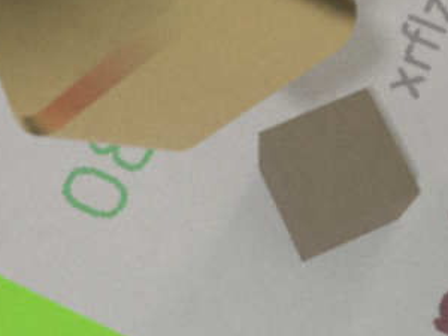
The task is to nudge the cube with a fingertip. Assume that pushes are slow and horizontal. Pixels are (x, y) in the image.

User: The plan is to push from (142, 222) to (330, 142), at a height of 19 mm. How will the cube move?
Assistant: It slides, and turns clockwise by about 30° (seen from above).
